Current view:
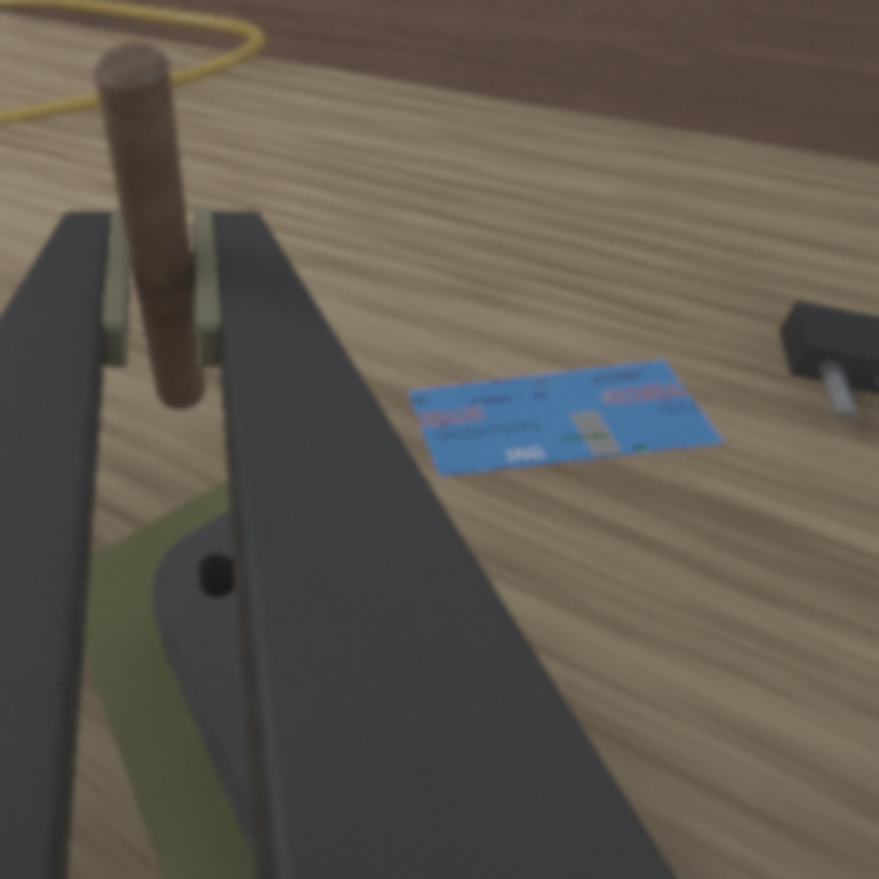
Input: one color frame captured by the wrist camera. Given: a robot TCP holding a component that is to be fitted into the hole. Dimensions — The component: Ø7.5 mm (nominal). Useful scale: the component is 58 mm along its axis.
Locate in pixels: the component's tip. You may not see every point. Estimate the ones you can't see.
(181, 390)

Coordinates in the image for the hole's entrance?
(217, 574)

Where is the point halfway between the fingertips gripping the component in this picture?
(162, 227)

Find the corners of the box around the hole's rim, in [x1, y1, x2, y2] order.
[196, 552, 238, 597]

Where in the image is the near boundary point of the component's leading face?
(184, 407)

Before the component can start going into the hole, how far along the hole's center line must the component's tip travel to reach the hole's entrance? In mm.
52.5 mm

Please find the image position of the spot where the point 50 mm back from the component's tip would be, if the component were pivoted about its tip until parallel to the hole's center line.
(130, 107)

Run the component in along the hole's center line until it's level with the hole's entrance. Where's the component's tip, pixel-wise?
(211, 557)

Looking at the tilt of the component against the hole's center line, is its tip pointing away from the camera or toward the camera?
Away

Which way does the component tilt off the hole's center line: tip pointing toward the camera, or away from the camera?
Away

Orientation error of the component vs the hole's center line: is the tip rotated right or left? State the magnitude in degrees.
Left, 1°

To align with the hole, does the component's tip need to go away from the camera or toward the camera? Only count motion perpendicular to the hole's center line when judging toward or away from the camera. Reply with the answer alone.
Toward
